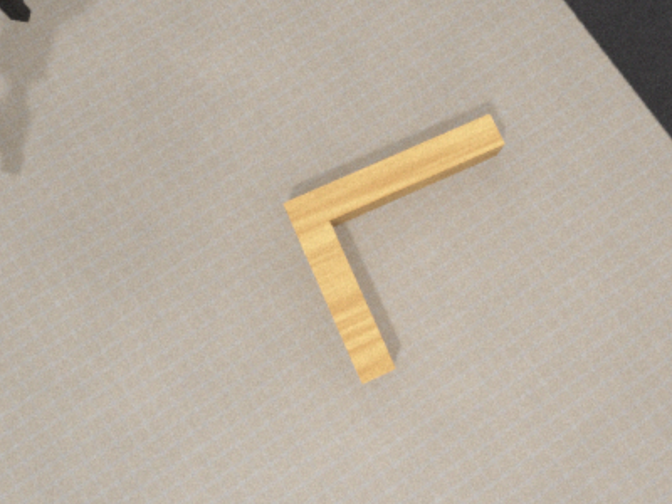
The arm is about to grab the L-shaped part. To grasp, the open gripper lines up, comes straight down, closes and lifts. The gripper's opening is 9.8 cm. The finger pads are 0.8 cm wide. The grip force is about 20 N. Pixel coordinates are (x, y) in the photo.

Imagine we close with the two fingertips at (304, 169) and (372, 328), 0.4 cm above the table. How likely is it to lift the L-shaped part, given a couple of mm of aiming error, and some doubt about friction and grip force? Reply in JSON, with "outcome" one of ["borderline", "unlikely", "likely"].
{"outcome": "unlikely"}
